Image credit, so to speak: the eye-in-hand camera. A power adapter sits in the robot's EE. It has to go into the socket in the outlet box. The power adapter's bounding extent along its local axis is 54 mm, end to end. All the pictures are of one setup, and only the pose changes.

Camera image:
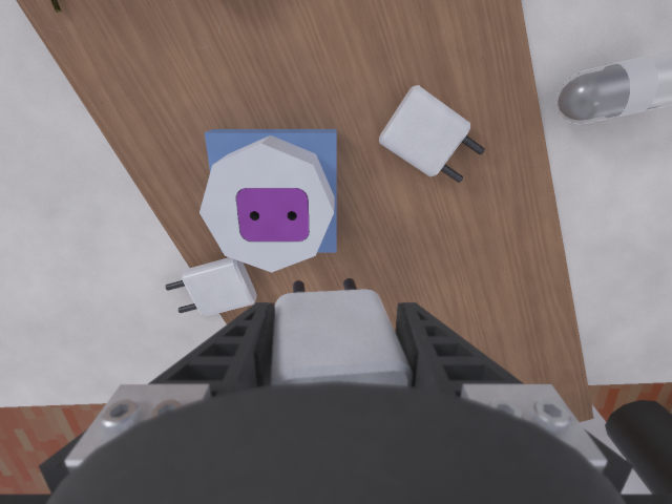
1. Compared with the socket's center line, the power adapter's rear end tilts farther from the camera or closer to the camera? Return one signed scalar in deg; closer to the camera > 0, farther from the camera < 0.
2
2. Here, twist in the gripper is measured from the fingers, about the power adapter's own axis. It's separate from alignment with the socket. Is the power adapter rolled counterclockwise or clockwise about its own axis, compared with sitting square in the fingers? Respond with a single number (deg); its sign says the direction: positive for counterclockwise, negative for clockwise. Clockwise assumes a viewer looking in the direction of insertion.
-1
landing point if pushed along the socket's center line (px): (327, 229)

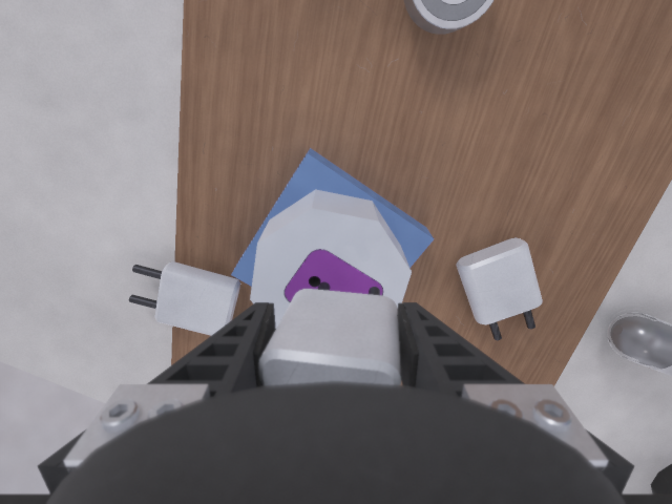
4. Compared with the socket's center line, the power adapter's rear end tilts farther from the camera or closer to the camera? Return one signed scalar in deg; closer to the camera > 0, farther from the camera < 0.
4
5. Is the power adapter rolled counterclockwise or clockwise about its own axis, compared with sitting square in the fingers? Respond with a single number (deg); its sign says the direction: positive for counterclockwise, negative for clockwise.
-2
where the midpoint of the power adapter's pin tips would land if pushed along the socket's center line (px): (348, 274)

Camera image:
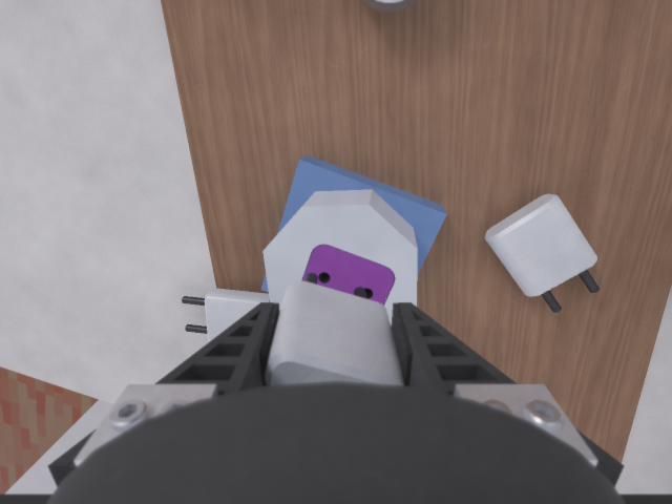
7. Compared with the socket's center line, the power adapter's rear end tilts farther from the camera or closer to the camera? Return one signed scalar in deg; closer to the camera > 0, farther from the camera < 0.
-1
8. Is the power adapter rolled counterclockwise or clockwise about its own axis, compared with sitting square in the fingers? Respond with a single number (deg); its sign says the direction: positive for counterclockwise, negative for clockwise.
-18
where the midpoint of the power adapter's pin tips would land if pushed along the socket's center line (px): (340, 270)

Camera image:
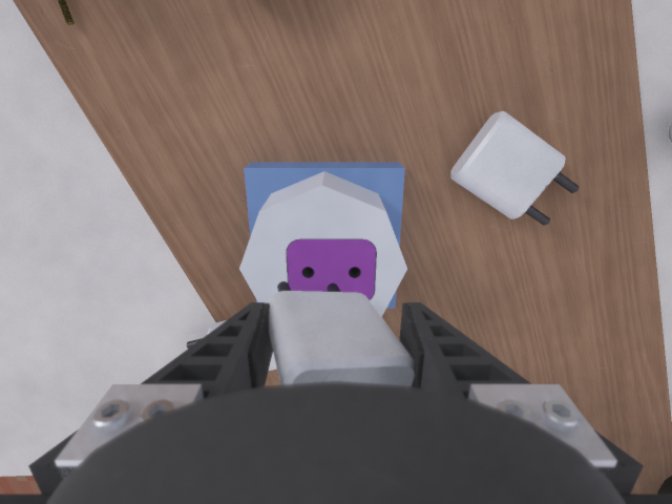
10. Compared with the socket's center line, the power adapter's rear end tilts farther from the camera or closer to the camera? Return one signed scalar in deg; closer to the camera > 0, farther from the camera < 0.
2
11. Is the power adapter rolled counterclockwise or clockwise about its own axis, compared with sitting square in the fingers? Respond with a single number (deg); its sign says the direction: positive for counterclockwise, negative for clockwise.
-10
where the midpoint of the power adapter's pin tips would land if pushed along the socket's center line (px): (310, 272)

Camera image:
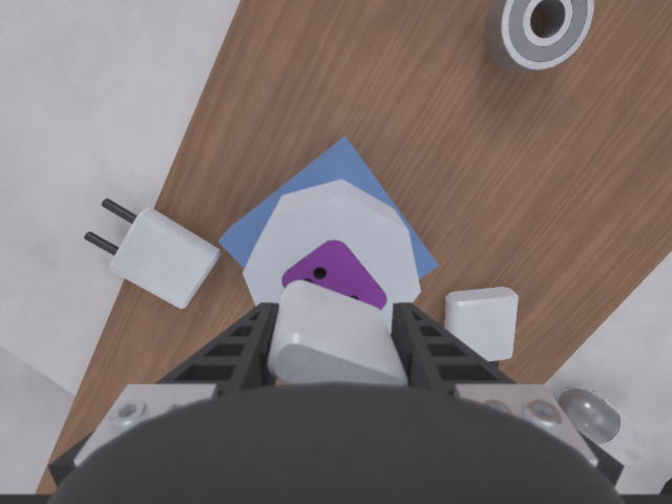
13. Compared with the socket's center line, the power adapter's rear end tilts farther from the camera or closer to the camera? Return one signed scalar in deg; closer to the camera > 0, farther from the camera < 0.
5
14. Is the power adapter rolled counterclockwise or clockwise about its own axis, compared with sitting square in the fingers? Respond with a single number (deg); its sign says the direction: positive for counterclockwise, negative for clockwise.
-23
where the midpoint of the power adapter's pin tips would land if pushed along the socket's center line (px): (330, 291)

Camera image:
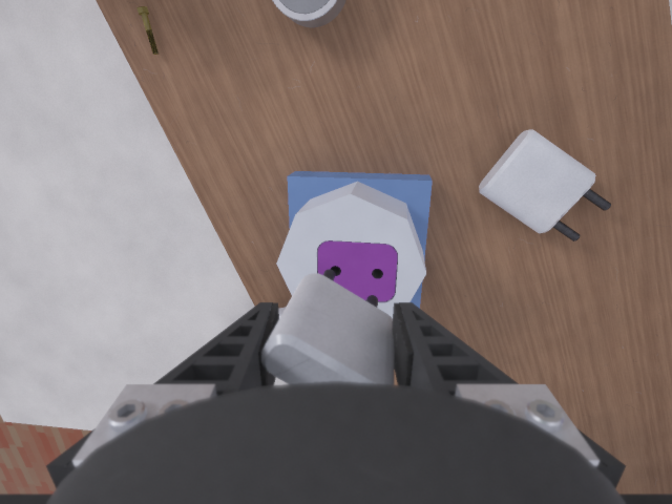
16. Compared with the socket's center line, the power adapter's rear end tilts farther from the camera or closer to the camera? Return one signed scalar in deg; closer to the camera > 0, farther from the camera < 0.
0
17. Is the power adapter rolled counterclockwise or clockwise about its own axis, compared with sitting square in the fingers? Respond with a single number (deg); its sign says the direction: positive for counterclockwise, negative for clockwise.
-30
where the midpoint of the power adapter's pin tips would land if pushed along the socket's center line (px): (358, 259)

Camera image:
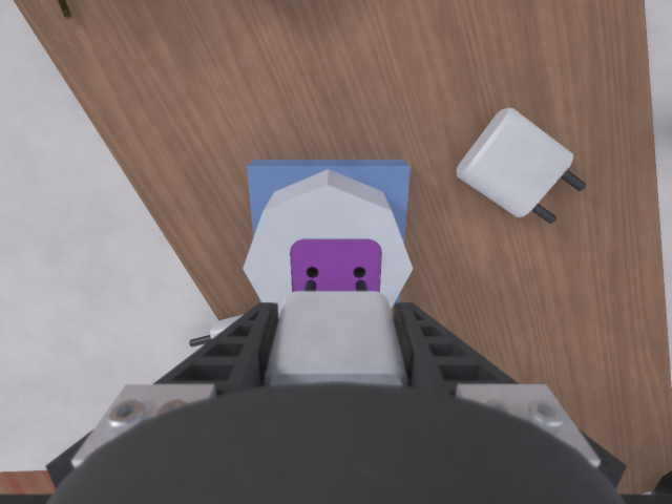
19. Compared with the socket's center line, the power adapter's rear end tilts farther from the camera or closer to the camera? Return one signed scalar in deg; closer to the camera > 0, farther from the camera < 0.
0
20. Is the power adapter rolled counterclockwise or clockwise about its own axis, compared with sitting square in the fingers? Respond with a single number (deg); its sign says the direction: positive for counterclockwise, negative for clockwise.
0
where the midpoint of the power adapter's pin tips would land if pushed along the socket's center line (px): (336, 272)
